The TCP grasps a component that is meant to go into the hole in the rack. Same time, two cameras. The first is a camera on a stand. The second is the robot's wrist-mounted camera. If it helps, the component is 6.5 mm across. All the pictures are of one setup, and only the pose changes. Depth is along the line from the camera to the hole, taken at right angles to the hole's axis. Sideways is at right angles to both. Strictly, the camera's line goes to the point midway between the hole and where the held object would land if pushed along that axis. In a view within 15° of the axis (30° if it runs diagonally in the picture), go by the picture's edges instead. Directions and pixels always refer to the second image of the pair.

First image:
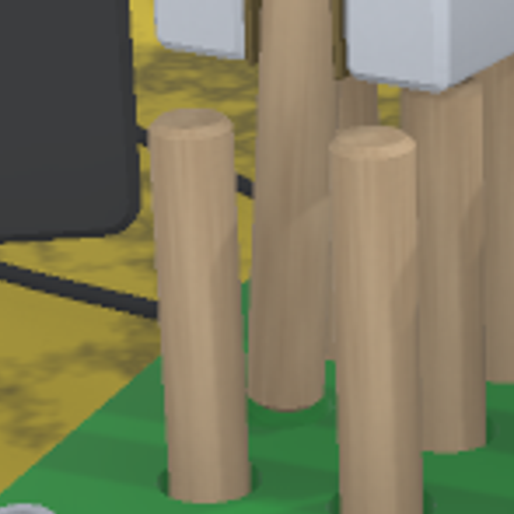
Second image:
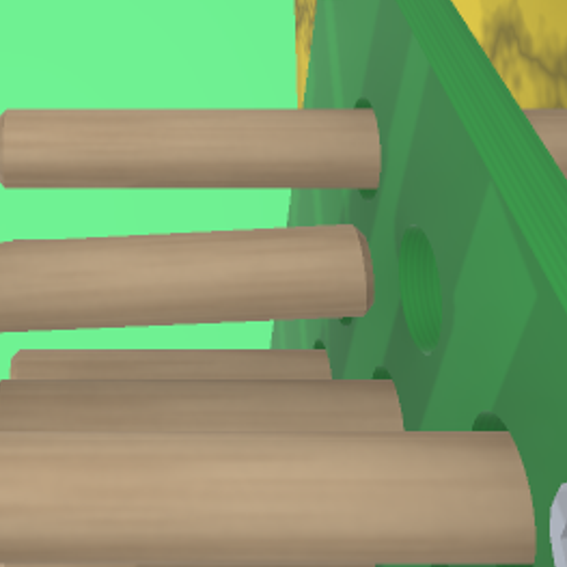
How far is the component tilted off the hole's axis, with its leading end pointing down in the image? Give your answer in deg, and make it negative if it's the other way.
-2.6
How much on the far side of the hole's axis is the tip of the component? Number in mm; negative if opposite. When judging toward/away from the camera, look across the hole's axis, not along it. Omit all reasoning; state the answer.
4
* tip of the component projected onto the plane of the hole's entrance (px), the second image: [401, 269]

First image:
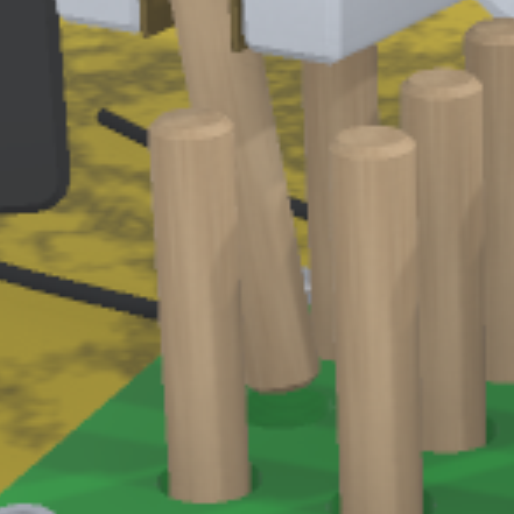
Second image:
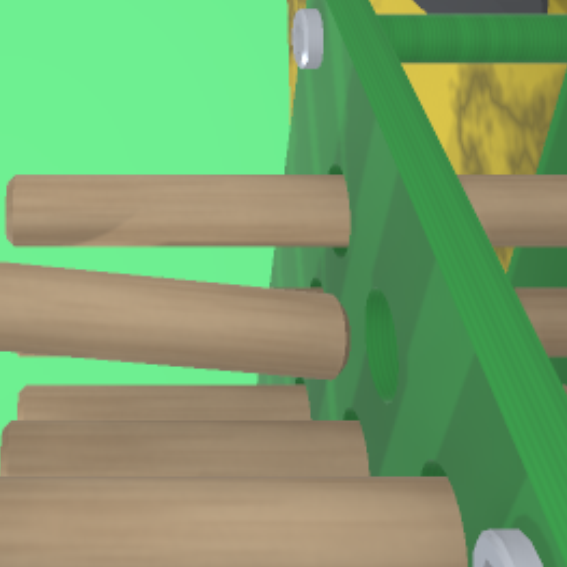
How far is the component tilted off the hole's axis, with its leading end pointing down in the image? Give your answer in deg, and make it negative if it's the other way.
4.7
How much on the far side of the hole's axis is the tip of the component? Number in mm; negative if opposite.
2
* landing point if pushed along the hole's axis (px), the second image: [374, 337]

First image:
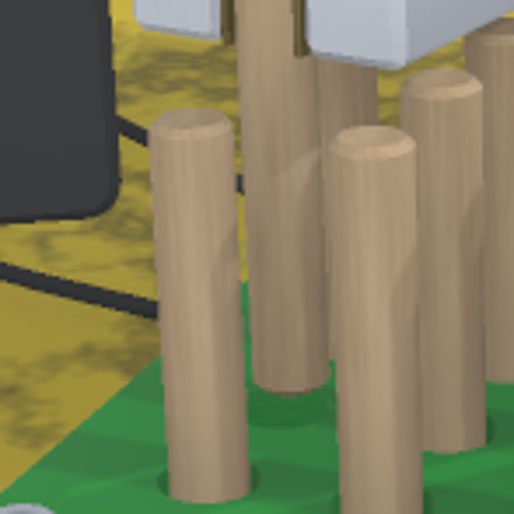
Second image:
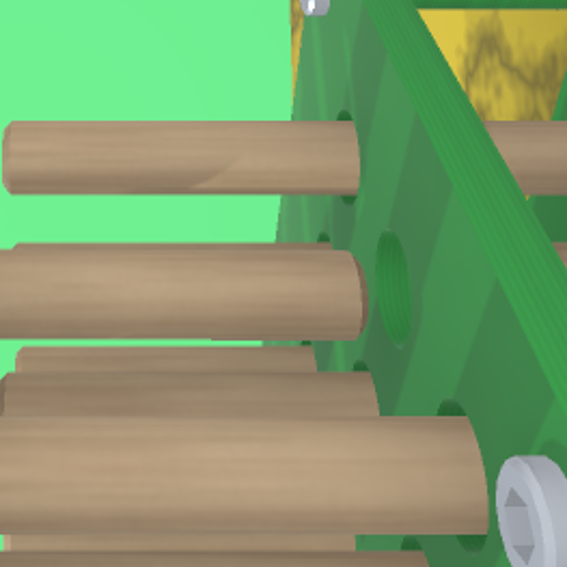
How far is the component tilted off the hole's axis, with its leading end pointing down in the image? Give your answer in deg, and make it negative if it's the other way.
0.2
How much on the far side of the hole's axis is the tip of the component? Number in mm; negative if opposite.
1
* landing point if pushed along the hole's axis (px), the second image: [390, 294]

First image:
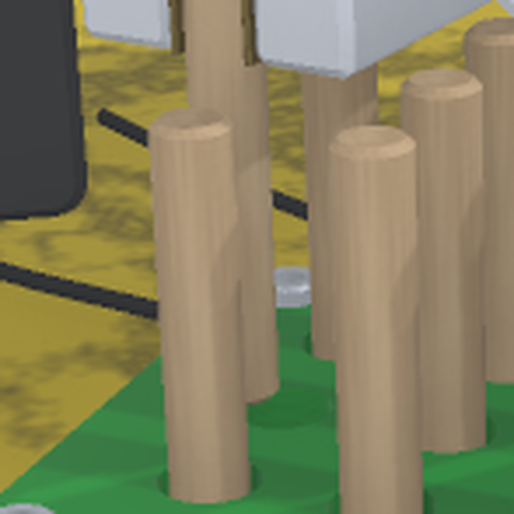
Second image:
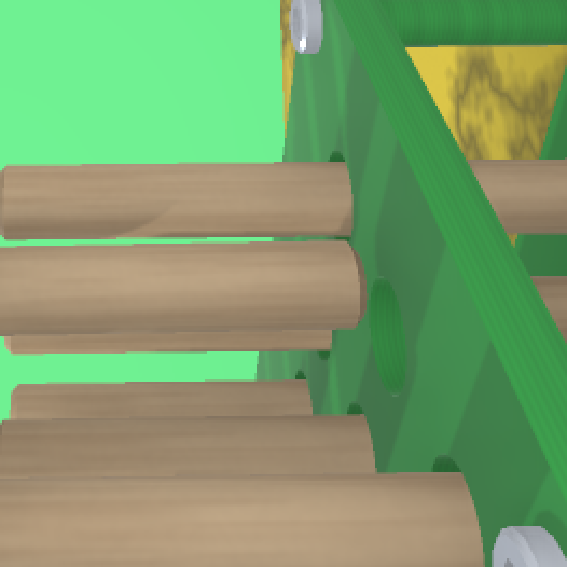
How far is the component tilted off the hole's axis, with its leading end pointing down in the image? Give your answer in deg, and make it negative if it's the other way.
-0.4
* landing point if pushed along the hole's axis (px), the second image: [382, 283]

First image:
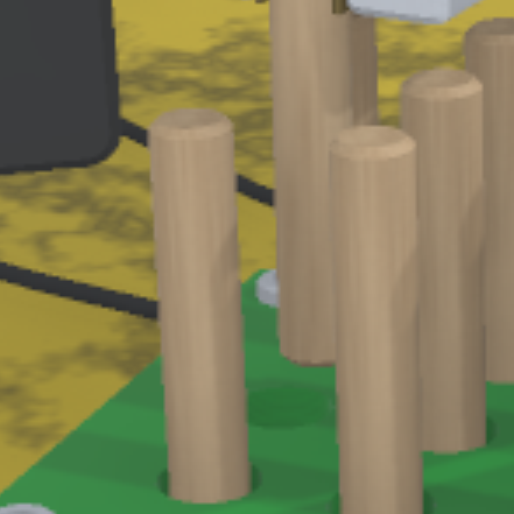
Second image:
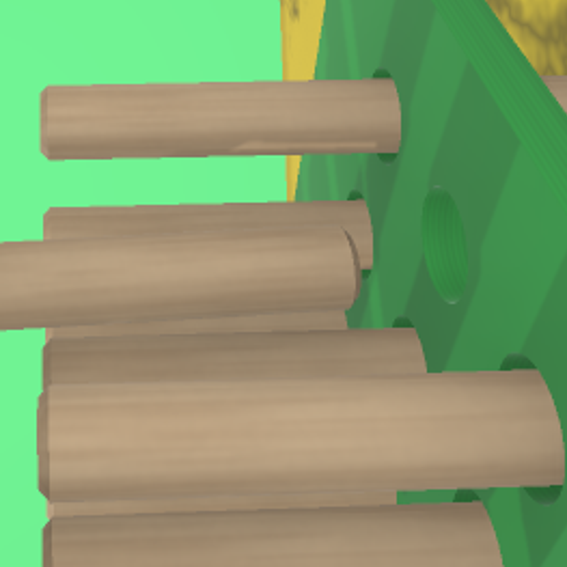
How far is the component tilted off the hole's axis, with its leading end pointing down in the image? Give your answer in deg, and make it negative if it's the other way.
-1.6
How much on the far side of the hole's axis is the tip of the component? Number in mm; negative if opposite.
4
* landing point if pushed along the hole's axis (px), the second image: [424, 263]
